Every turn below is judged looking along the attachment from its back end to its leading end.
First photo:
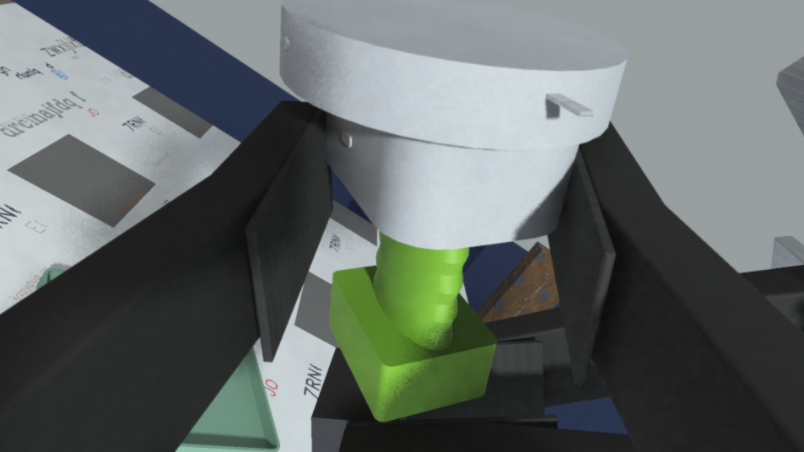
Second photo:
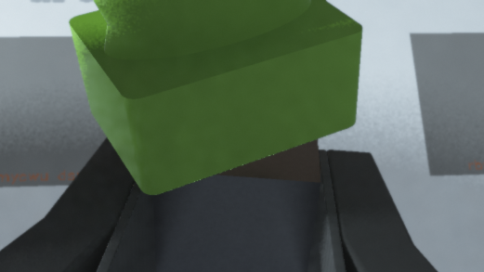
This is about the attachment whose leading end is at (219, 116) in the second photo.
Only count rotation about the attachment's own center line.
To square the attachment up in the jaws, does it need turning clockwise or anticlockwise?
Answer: Clockwise
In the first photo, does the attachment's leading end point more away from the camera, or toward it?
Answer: Away
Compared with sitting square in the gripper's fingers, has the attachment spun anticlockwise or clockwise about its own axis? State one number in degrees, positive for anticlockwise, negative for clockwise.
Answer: 29
